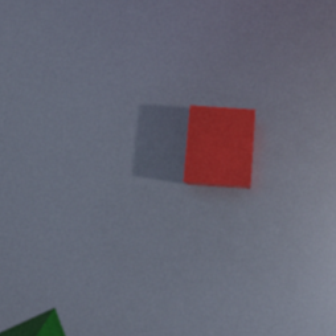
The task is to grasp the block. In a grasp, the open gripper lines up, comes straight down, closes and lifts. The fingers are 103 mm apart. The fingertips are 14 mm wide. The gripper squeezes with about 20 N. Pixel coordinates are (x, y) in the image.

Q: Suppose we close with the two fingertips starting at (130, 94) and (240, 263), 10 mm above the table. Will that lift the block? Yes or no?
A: No
